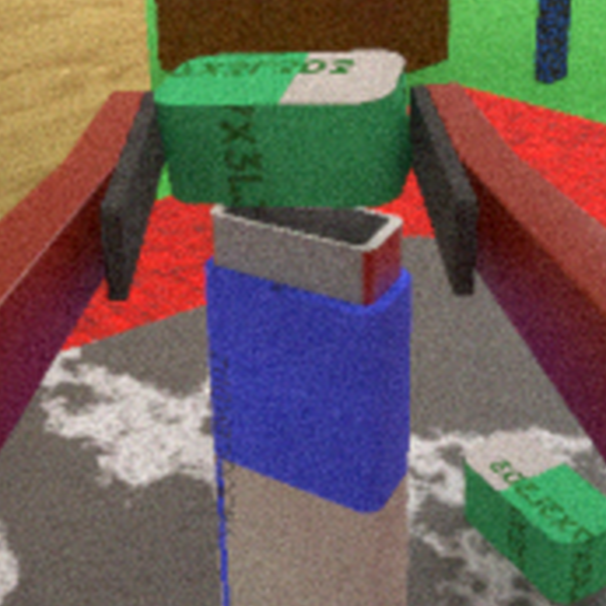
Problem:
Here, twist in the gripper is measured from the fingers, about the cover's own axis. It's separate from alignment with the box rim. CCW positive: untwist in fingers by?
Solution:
+15.1°
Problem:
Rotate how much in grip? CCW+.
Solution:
+15.1°
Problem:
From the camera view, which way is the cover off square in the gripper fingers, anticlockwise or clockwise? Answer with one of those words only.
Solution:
clockwise
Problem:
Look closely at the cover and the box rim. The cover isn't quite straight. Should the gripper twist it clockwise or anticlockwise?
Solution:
clockwise
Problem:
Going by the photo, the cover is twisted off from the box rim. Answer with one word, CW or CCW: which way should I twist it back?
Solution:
CW
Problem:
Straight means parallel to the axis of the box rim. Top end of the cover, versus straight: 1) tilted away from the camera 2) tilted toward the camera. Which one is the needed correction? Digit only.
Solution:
1
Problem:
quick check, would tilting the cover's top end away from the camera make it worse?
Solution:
no
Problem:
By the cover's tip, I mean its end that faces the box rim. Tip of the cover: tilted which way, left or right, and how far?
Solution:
5.6° to the right
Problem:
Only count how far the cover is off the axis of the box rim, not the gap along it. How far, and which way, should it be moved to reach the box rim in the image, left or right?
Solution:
2 mm right
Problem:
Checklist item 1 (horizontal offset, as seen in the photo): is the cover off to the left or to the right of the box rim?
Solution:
Left
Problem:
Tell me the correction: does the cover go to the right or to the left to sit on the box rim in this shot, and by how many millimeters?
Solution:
To the right, 2 millimeters
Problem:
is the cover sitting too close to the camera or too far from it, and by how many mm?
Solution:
too close to the camera, 2 mm
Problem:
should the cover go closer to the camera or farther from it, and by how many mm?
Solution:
farther from the camera, 2 mm
